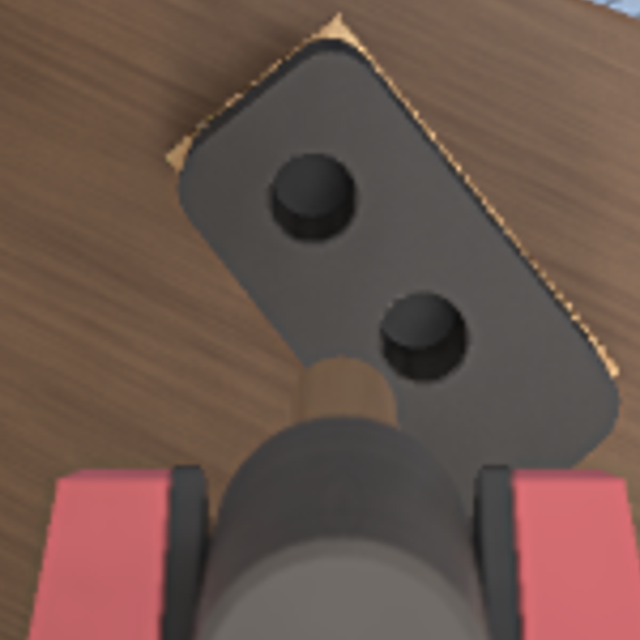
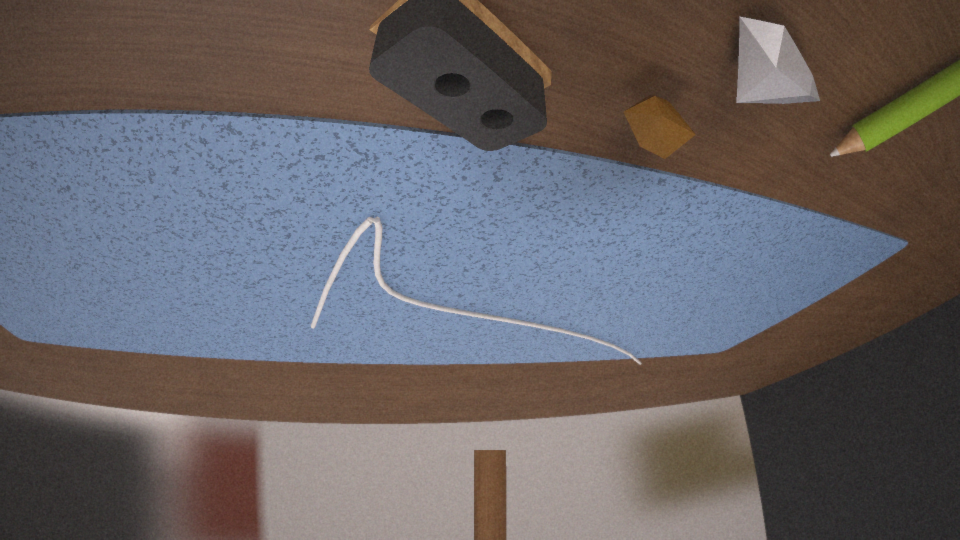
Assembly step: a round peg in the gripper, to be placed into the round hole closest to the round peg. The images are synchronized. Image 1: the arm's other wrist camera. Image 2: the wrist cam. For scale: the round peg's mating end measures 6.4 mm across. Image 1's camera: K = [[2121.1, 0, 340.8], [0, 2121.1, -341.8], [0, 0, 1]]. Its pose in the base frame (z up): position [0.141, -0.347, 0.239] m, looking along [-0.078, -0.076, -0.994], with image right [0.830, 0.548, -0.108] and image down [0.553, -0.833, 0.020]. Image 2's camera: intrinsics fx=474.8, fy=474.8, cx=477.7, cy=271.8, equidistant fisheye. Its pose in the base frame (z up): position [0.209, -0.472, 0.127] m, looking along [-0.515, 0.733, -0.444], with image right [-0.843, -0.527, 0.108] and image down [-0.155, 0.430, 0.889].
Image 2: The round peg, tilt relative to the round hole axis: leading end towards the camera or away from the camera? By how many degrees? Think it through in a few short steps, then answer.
If it were straight, the round peg would be seen about 91° from end-on
It's seen about 90° from end-on
Its tail end leans 91 - 90 = 1° towards the camera, so its leading end points away from the camera
Answer: Away, 1°
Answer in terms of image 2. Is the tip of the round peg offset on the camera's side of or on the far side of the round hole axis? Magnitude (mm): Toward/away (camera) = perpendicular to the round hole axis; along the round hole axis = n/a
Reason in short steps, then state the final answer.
Leading end at (489, 450), round hole at (496, 120)
Gap along the axis ≈ 77.7 mm
Pushed straight in, it lands at (491, 123)
Its miss has a component of 2.7 px away from the camera
Scale that way ≈ 2.44 px/mm
Offset = 2.7 / 2.44 = 1.1 mm
Answer: Far side, 1.1 mm
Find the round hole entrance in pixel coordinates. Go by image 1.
(313, 198)
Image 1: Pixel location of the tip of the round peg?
(341, 413)
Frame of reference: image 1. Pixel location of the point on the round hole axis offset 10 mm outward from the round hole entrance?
(313, 217)
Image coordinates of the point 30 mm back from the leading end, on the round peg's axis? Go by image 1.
(341, 611)
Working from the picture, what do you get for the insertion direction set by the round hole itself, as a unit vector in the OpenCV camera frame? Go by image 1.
[-0.02, 0.08, 1.00]
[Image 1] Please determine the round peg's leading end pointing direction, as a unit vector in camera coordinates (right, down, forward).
[0.00, 0.07, 1.00]
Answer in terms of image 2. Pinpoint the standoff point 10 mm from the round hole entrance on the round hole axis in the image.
(497, 152)
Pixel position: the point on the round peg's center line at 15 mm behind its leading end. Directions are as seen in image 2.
(490, 524)
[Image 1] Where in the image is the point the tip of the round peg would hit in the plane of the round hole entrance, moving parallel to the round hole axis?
(327, 186)
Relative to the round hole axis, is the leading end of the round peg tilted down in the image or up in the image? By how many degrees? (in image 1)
Up, 1°
